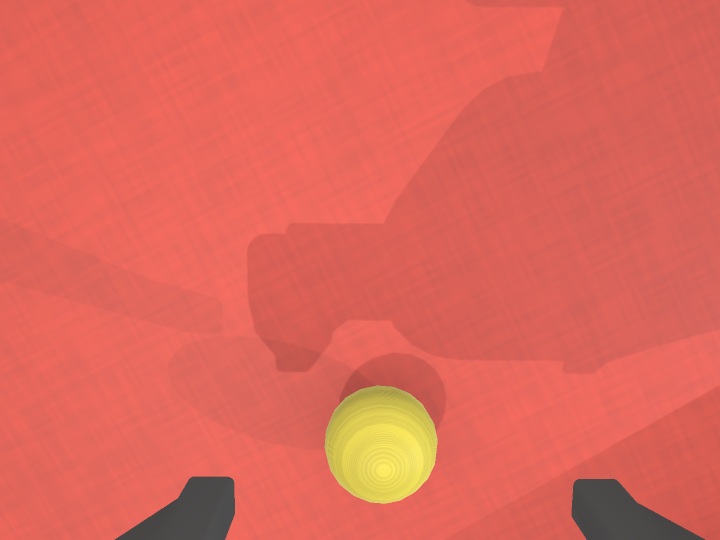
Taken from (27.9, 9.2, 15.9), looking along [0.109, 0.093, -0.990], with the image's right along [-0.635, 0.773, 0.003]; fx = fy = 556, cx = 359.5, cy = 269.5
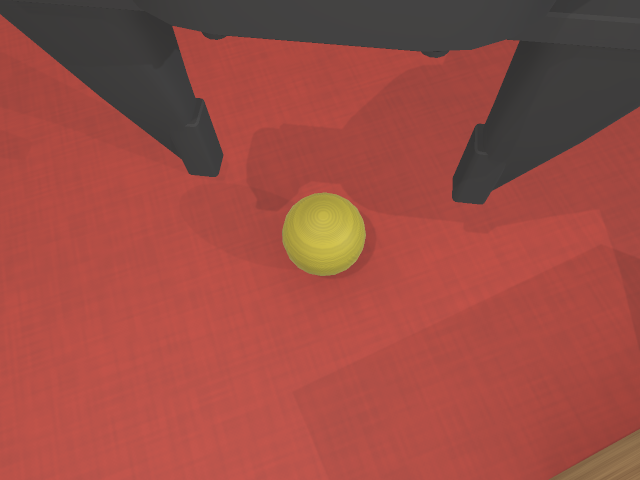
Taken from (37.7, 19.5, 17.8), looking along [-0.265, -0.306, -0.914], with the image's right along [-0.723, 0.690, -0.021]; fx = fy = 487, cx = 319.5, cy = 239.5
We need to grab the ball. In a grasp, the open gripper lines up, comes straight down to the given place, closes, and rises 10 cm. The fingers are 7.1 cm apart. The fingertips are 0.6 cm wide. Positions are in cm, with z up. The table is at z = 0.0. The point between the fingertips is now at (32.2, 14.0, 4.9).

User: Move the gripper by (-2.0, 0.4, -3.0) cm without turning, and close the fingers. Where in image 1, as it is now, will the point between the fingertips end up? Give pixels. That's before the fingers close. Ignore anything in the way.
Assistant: (455, 390)

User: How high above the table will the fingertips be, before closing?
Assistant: 1.9 cm

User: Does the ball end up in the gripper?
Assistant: No.

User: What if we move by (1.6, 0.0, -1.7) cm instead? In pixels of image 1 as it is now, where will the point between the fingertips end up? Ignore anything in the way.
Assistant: (355, 507)

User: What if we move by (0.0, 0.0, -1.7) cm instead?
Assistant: (397, 459)

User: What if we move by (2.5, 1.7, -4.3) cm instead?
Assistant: (379, 512)

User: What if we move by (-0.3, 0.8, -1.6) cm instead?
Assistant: (433, 471)
